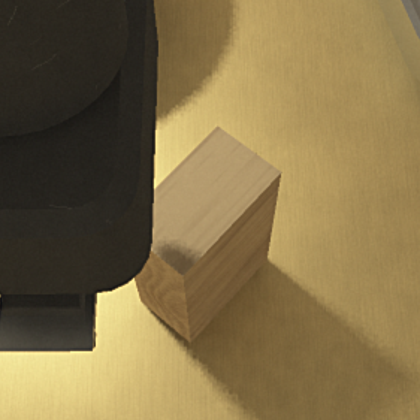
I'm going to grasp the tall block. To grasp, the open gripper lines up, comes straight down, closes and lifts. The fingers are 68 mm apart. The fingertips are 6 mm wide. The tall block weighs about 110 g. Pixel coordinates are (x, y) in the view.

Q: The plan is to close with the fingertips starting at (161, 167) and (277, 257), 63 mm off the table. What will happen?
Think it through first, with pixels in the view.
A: Way in: clear.
The fingers overlap it by 27 mm from their tips.
Width at the pads: 34 mm
Once gripped, the pads press on it head-on.
Weight: about 110 g
Center of mass: (203, 244), 10 mm horizontally from the middle of where it's gripped
The pads can hold that.
Answer: It's held firmly, and lifts cleanly.
